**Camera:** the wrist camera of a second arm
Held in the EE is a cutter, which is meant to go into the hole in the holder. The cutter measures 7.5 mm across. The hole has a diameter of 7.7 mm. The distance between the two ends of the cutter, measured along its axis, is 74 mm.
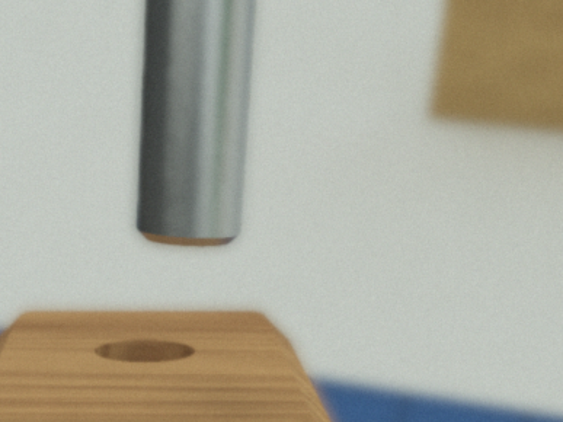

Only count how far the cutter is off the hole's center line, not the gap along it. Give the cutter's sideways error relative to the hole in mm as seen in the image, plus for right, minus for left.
+3.1 mm

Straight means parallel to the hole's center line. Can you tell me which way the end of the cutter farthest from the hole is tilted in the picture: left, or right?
Right

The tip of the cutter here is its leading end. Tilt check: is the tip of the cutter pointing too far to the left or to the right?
left

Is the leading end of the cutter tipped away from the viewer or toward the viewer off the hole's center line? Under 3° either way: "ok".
ok

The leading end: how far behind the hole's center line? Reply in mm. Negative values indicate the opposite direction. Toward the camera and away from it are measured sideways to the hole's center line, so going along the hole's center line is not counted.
-5.3

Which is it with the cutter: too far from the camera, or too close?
Too close to the camera, 5.3 mm.

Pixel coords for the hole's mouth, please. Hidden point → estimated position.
(144, 350)

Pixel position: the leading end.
(187, 241)

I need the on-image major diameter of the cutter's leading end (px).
85 px

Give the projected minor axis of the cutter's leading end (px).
12 px

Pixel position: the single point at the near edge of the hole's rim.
(143, 362)

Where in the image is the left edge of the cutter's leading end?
(145, 239)

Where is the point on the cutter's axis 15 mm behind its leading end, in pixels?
(200, 8)

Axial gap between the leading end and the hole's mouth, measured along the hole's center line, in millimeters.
9.0 mm

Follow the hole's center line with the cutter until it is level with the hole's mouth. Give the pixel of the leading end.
(186, 367)

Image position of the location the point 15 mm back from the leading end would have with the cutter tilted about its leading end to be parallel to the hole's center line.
(190, 8)
